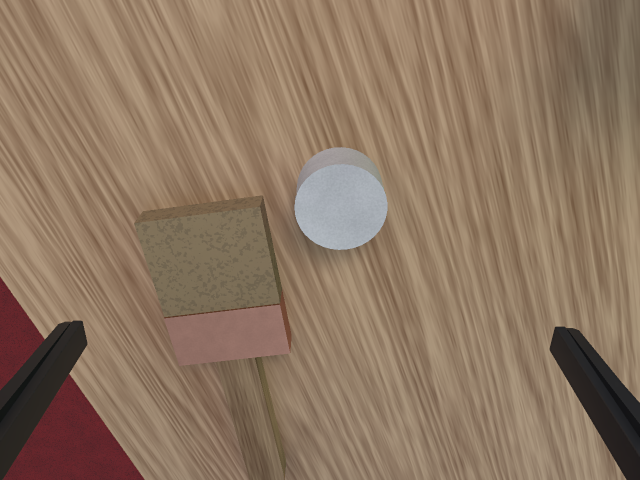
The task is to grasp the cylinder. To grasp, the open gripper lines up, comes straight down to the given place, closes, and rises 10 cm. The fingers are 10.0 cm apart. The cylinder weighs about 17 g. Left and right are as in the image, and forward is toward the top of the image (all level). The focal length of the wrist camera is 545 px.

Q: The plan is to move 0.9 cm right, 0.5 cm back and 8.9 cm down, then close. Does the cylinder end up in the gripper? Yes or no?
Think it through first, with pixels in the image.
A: Open fingertips: (208, 197) and (482, 200)
Their height above the table: 2.3 cm
Way in: clear.
Between the pads: nothing. They close 0.2 cm short of it.
Answer: No
